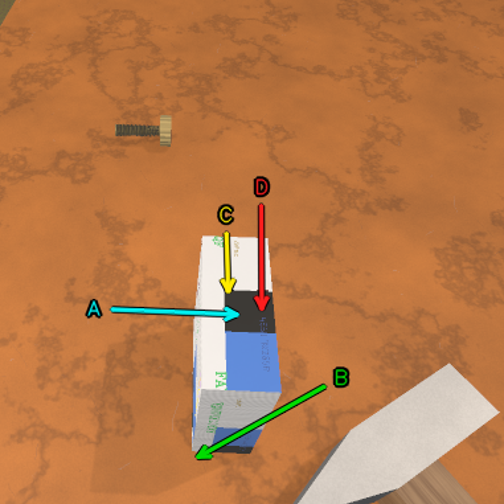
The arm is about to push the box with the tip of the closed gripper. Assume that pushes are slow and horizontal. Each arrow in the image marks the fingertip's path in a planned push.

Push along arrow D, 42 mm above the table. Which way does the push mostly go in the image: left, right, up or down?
down

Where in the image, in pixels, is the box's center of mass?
(227, 350)

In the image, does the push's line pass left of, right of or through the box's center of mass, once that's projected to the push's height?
Right of it

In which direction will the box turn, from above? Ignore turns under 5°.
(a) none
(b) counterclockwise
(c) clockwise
c
